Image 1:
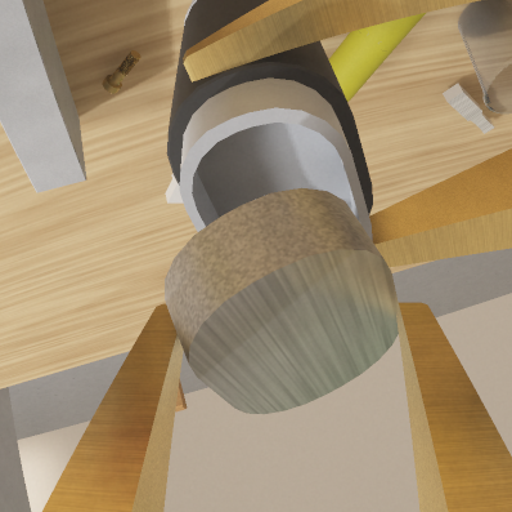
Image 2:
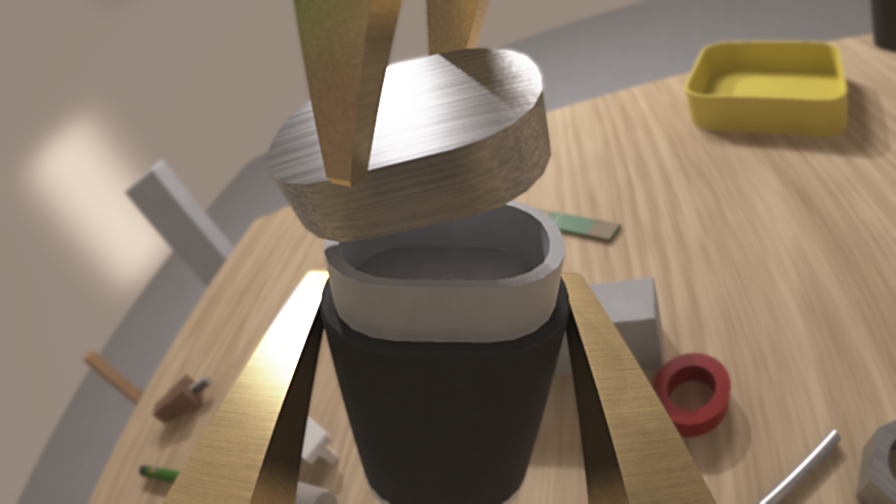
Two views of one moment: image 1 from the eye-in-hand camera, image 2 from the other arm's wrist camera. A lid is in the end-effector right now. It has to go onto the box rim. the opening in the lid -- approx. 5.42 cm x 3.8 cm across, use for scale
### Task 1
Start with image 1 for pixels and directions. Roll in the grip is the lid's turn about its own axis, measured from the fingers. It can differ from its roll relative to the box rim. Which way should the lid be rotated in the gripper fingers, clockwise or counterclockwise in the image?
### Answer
Clockwise
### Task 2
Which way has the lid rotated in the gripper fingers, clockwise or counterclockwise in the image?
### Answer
Counterclockwise
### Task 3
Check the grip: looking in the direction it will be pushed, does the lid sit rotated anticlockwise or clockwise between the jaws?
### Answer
It sits rotated anticlockwise between the jaws.
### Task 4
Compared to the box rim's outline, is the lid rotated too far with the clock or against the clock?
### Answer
against
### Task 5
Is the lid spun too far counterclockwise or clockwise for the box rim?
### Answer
Counterclockwise
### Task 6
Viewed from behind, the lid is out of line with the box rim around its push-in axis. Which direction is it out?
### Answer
Counterclockwise
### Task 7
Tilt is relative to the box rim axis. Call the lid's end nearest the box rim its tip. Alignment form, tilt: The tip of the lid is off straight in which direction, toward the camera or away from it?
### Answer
The tip is off straight by 12° toward the camera.
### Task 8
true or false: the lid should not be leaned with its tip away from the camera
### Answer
false
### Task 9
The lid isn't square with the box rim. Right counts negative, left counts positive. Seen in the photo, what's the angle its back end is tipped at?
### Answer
-16°
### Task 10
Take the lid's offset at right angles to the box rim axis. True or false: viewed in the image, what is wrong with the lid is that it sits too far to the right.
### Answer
False
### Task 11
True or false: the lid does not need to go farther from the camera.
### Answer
True
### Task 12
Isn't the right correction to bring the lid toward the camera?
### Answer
Yes
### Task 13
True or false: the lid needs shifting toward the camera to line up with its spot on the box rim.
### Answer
True
